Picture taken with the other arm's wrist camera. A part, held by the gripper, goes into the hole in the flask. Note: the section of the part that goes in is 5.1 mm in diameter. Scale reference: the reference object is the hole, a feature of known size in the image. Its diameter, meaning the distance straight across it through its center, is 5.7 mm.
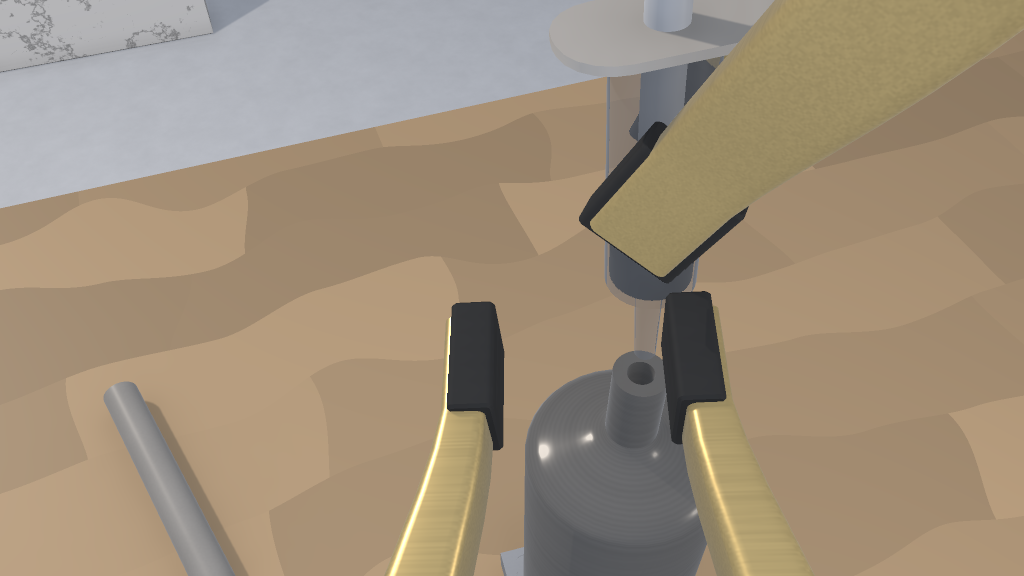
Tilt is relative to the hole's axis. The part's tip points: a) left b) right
b
